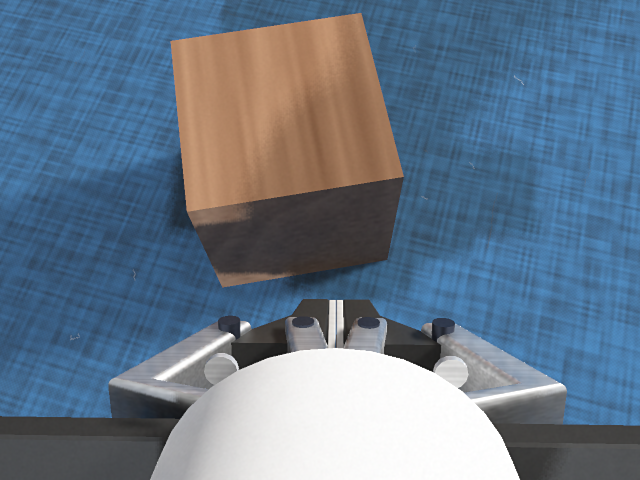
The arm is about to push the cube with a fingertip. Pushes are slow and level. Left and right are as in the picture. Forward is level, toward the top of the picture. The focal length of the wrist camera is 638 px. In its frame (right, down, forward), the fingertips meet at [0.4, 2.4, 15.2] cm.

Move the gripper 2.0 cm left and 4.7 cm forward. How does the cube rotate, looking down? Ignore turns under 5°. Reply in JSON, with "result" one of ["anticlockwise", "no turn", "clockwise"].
{"result": "clockwise"}
